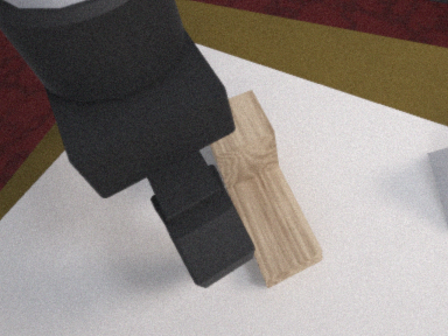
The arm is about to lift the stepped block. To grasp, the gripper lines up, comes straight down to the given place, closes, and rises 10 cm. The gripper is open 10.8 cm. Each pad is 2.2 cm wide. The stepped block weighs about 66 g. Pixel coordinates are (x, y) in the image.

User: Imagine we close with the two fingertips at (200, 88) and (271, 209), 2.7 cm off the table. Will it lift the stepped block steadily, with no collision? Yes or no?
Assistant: Yes
